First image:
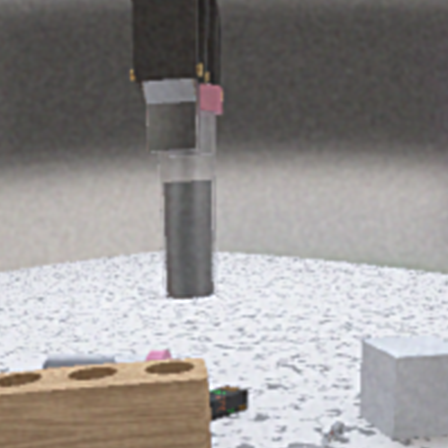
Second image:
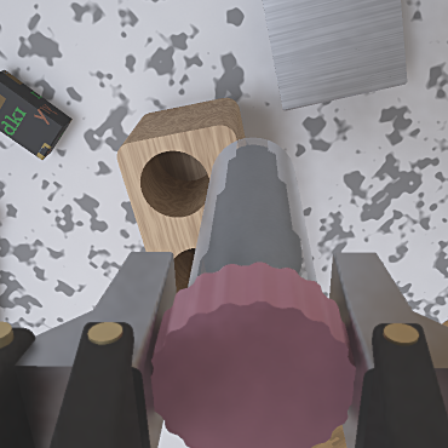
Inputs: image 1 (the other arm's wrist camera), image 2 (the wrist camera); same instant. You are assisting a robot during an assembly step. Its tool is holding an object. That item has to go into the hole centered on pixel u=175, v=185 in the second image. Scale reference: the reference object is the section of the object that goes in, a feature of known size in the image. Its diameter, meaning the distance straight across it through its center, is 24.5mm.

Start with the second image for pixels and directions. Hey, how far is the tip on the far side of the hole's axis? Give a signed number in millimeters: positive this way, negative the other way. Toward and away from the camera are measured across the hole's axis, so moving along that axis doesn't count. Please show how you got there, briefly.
The second image: tip at [253, 178], hole at [175, 185]
The first image: tip at [190, 295], hole at [169, 367]
Let g be the gap along the axis, d the offset away from the second image's camera, and s the offset to the right in the second image
s ≈ 24.4 mm
In the second image it looks -9.8 mm out along the axis: 0.36 g + 0.92 d - 0.15 s = -9.8
In the first image it looks 31.9 mm out along the axis: 0.97 g + 0.1 d - 0.22 s = 31.9
Solving: g = 40.8 mm, d = -22.6 mm
Answer: -22.6
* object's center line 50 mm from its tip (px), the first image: [187, 184]
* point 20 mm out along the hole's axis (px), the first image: [167, 329]
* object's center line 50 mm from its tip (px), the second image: [252, 257]
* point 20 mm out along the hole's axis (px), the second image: [167, 205]
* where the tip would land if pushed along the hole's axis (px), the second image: [253, 139]
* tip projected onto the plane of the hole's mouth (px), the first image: [194, 382]
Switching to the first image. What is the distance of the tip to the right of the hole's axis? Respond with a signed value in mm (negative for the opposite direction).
+11.4
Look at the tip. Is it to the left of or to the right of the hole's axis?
right
